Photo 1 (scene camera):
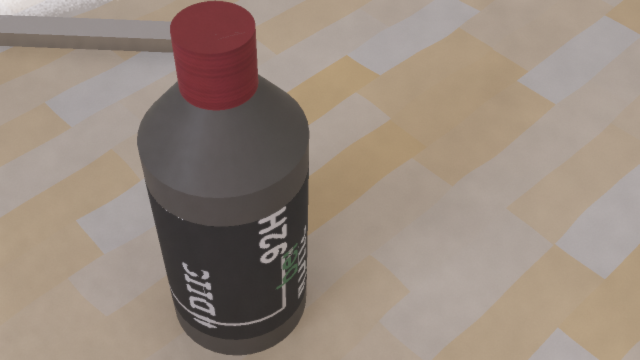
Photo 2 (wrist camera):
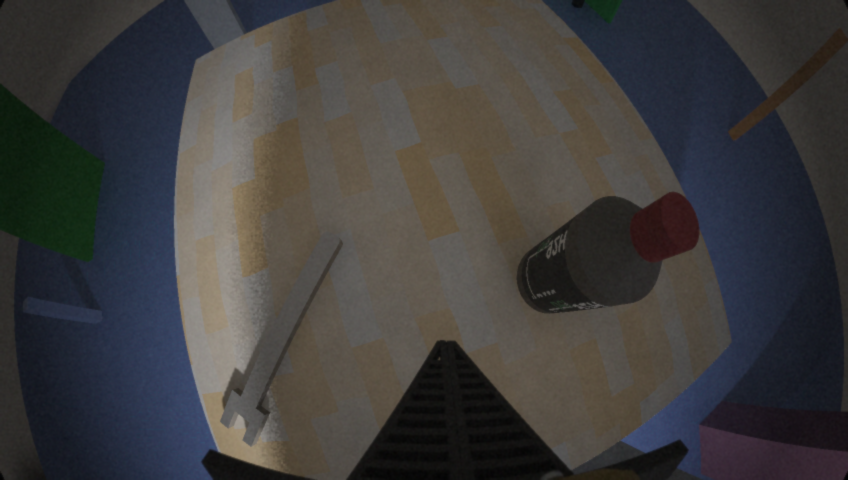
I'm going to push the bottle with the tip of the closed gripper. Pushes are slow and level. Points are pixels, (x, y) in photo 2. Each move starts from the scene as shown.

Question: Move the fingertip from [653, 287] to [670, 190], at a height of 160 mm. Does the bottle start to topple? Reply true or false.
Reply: true

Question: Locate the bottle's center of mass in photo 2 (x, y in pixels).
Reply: [585, 264]

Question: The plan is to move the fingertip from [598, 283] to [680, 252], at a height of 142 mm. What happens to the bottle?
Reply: It starts to tip over.
